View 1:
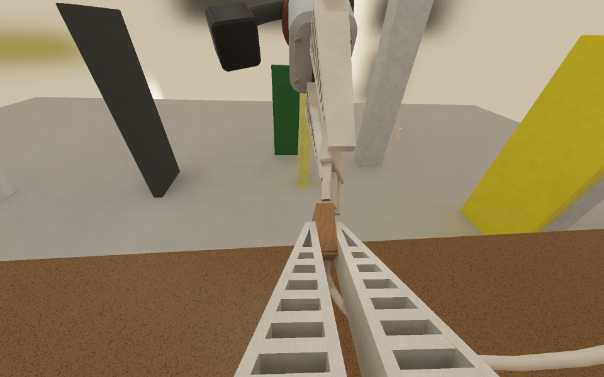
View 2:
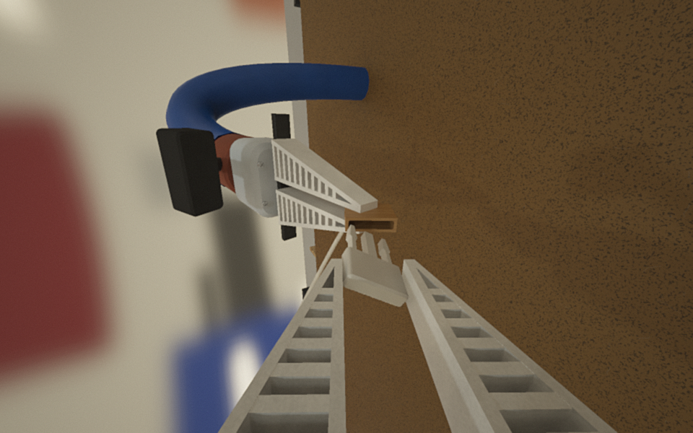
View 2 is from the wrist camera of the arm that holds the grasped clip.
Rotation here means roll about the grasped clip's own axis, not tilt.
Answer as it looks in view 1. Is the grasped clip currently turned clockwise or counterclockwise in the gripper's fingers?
counterclockwise

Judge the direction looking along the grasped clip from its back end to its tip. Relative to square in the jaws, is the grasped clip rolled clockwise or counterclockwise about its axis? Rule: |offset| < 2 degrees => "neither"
clockwise
